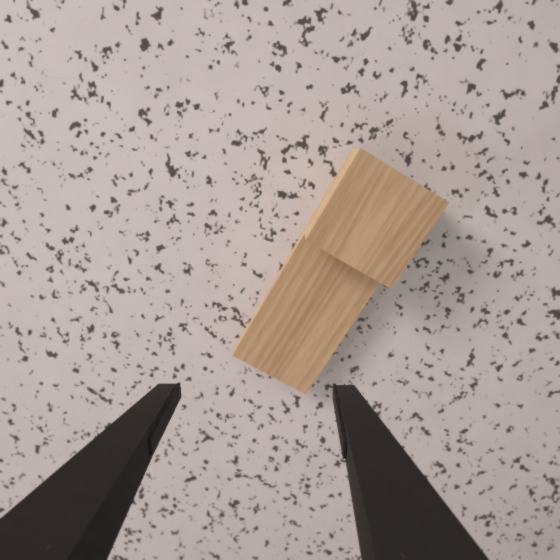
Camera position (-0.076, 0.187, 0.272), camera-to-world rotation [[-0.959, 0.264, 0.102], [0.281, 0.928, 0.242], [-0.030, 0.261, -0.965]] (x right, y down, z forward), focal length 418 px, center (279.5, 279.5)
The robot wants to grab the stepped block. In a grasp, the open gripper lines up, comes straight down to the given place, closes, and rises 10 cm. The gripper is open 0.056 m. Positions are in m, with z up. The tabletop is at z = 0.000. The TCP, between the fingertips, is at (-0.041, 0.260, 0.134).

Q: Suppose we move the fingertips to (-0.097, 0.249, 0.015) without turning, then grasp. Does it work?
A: No.
